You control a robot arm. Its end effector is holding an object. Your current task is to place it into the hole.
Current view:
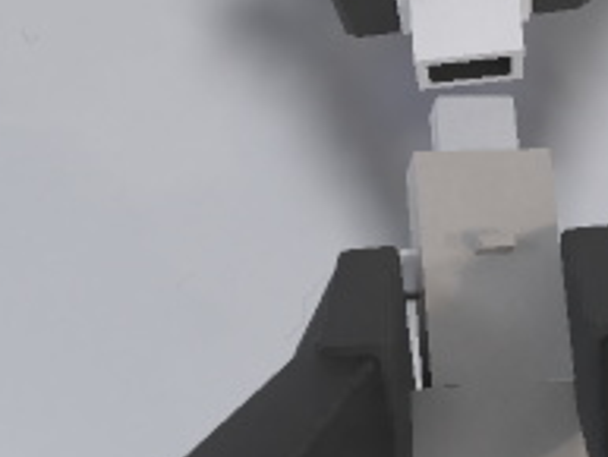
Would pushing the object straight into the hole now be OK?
Not yet. Turn the object 13° anticlockwise, as seen from its rear end. Then guide it straight in.

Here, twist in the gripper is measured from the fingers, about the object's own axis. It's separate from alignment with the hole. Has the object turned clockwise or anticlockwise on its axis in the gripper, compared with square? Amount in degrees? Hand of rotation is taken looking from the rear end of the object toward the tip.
13° clockwise

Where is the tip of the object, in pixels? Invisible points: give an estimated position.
(470, 103)

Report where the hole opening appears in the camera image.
(469, 70)

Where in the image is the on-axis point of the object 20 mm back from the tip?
(487, 284)

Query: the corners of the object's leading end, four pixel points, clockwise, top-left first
(436, 96), (511, 95), (503, 110), (431, 112)

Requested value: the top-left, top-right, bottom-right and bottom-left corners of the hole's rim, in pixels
(426, 65), (511, 55), (511, 74), (429, 83)

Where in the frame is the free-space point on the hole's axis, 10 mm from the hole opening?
(477, 157)

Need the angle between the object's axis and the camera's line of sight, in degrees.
65

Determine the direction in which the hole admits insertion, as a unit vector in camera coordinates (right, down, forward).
[-0.05, -0.97, 0.22]

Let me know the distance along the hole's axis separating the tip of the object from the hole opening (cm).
0.39

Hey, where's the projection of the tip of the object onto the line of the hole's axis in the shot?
(472, 103)

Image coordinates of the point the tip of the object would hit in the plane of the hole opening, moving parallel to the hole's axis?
(468, 70)
